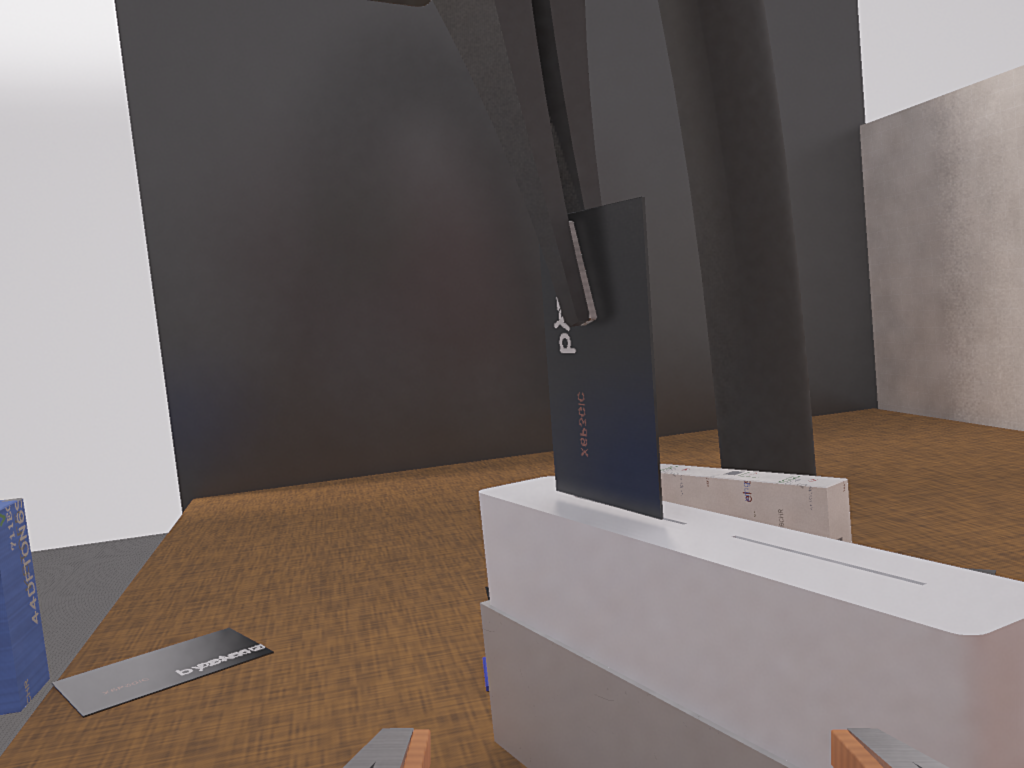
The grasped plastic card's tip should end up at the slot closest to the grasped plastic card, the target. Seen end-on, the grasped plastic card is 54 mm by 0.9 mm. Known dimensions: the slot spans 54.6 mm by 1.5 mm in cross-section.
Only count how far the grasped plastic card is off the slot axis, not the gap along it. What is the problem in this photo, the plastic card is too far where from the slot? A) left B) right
A
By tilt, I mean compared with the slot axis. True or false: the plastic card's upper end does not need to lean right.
true
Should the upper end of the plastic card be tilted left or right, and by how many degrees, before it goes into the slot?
Left, 2 degrees
